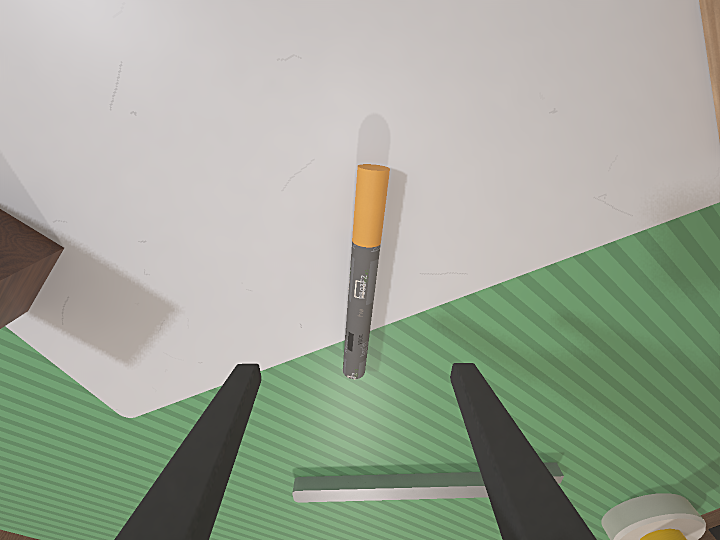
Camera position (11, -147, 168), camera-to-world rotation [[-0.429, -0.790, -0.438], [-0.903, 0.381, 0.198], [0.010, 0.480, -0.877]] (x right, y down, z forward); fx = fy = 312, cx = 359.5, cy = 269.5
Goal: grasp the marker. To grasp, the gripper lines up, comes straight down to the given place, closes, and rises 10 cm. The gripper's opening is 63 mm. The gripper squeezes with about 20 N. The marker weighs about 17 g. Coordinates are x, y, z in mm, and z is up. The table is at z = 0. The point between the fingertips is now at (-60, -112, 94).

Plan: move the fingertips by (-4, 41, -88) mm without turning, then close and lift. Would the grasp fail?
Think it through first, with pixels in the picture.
Open fingertips: (247, 285) and (350, 285)
Their height above the table: 6 mm
Way in: a finger hits the marker at (358, 298).
Answer: Yes.

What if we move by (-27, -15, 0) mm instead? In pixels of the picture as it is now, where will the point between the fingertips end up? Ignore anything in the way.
(428, 406)

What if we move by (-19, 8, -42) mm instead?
(358, 335)

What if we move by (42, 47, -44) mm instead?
(215, 262)

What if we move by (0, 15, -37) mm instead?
(326, 317)

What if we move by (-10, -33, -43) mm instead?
(432, 288)

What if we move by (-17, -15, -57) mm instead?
(396, 296)

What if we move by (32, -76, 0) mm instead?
(587, 181)

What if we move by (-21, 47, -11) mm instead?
(275, 419)
